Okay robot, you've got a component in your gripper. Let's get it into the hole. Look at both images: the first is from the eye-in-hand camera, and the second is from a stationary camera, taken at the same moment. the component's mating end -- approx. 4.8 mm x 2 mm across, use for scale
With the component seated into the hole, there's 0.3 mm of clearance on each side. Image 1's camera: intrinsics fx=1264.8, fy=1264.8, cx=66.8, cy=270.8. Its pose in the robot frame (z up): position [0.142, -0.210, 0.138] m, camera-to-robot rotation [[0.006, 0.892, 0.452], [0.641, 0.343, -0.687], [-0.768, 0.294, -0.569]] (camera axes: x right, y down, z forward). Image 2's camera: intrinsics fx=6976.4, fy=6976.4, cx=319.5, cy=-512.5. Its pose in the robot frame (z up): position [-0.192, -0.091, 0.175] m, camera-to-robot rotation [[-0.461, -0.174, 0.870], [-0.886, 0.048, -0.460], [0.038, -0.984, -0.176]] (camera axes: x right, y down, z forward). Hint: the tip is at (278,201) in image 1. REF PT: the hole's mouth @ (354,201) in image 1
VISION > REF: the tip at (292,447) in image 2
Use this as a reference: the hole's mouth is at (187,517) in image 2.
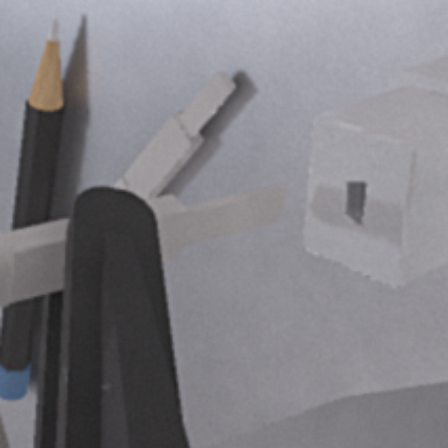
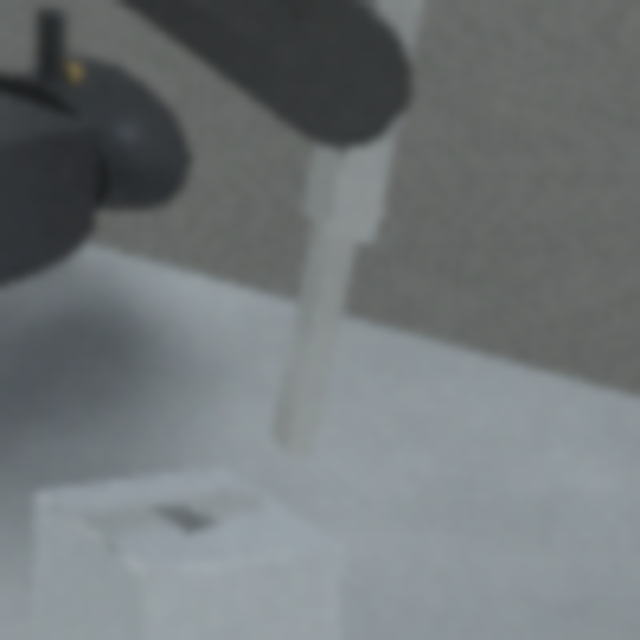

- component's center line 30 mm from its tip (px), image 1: (62,254)
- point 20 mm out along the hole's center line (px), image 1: (235,250)
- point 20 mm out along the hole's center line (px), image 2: (198,225)
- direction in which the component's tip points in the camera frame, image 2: [-0.20, 0.98, 0.10]
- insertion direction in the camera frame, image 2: [-0.04, 0.98, 0.18]
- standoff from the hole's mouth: 3 mm
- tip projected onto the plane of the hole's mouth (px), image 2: (290,493)
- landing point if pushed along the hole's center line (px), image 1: (296,194)
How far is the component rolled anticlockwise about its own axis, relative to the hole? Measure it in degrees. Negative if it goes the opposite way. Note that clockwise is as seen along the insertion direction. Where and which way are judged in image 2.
-15
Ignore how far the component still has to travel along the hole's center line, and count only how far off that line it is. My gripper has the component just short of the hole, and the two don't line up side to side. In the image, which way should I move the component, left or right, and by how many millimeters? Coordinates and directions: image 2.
Left, 7 mm
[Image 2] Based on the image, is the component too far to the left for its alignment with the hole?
No
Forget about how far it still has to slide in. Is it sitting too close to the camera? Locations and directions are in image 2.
No
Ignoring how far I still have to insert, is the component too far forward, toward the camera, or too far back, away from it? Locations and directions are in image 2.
It's too far back.
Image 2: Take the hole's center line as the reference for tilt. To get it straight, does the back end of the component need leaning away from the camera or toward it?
Toward the camera
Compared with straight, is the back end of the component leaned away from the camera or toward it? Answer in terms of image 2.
Away from the camera
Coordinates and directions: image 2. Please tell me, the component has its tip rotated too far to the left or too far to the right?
Too far to the left.
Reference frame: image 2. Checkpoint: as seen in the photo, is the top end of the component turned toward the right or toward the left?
right
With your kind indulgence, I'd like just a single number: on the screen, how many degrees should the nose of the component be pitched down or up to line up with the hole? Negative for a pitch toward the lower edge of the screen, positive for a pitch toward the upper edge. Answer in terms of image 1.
+6°
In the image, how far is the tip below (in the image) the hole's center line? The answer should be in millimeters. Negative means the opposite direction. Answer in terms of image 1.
-3
